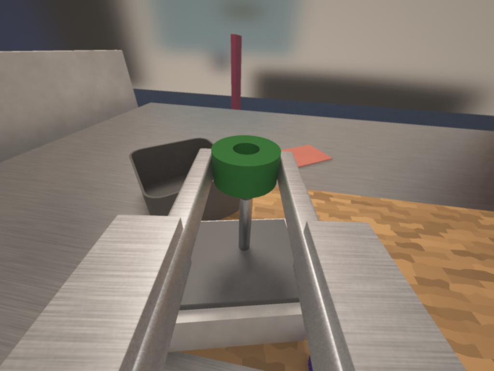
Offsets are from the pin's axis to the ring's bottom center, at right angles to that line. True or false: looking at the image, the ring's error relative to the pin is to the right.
False
